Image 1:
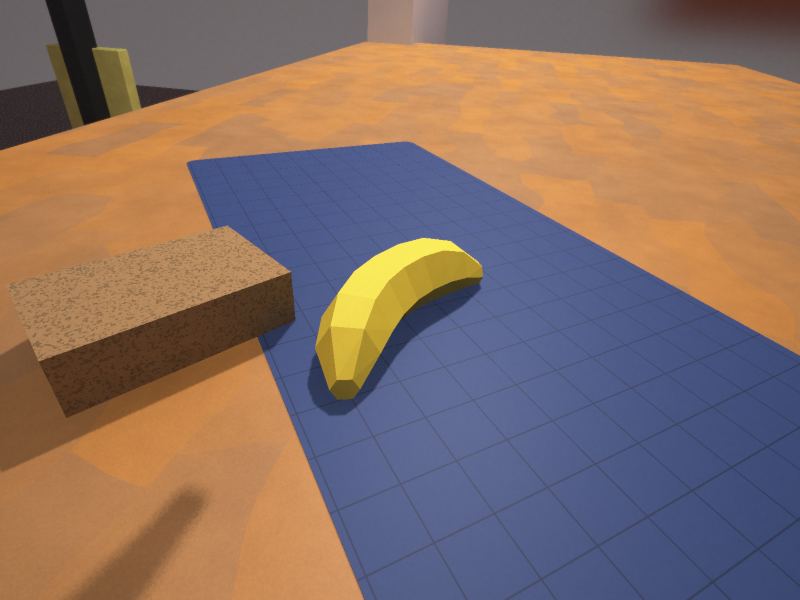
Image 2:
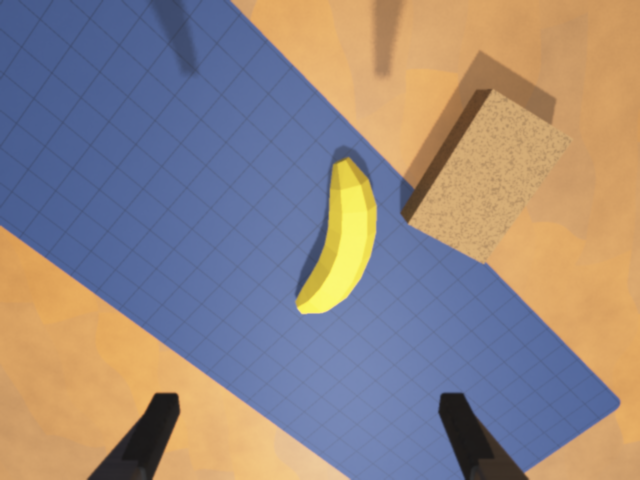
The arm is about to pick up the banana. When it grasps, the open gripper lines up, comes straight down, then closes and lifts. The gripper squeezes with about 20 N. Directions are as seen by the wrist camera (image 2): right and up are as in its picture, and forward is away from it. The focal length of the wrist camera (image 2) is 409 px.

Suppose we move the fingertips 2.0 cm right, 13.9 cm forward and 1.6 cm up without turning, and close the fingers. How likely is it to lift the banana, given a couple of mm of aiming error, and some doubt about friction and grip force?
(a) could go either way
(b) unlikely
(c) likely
a
